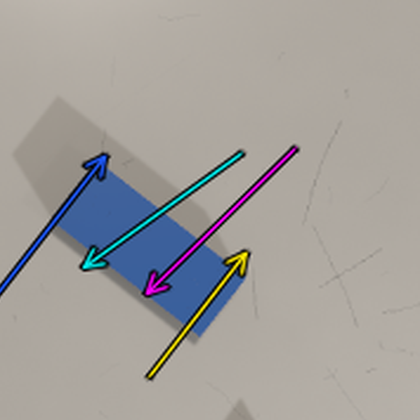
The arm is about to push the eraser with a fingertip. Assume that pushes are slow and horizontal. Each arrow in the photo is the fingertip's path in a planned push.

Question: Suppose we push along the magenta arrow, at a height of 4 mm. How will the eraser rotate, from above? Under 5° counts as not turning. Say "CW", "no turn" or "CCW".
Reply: CW
